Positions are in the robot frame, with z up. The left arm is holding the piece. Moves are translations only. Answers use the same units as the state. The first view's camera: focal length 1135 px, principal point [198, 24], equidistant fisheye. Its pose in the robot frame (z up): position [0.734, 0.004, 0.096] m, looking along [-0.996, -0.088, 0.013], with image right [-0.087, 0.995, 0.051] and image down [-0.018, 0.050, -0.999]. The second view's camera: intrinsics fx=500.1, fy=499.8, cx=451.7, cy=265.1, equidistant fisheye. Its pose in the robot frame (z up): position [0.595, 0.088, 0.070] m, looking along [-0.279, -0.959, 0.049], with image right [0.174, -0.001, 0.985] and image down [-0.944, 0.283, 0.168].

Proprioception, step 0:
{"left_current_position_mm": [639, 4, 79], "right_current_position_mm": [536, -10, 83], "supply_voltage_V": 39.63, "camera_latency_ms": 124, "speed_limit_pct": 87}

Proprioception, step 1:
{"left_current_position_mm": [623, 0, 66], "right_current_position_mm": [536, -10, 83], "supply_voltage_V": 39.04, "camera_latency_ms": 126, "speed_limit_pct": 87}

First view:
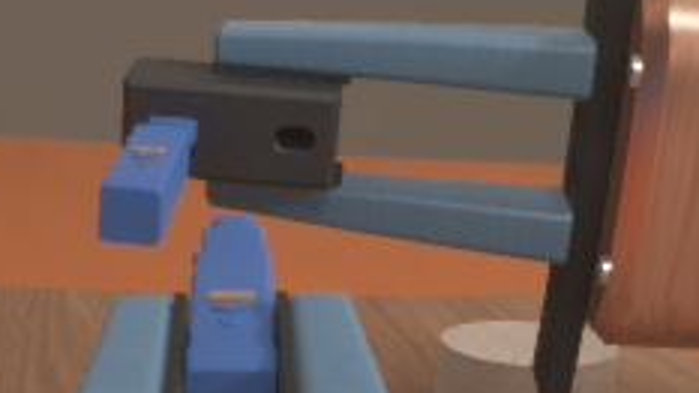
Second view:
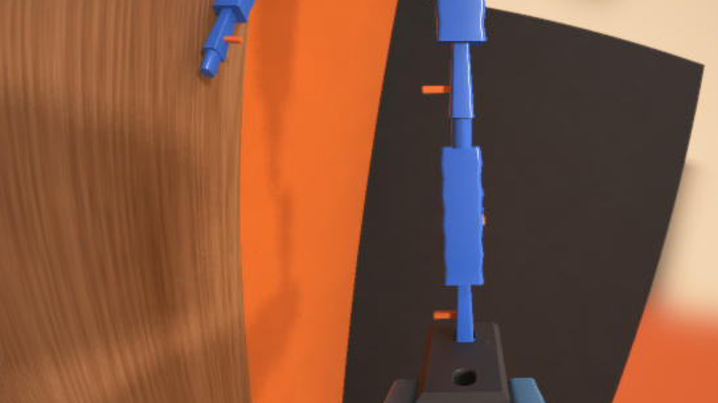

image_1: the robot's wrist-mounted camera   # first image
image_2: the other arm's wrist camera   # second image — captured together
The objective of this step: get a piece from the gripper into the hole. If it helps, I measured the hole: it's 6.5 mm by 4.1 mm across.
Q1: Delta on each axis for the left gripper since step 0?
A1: [-16, -4, -13]
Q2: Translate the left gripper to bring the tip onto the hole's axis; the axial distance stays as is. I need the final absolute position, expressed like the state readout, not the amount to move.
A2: [623, 7, 66]
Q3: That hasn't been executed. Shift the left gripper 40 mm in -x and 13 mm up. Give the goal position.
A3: [583, 0, 79]
